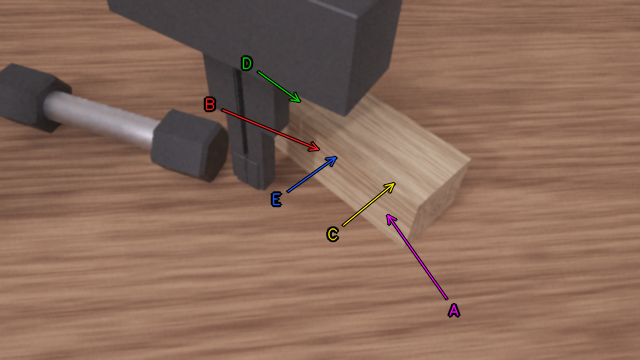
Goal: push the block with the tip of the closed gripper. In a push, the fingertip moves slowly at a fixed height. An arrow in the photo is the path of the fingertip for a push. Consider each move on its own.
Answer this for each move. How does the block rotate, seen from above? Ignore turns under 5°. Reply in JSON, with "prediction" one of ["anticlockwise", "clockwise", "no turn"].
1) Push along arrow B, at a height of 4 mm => {"prediction": "no turn"}
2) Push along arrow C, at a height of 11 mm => {"prediction": "anticlockwise"}
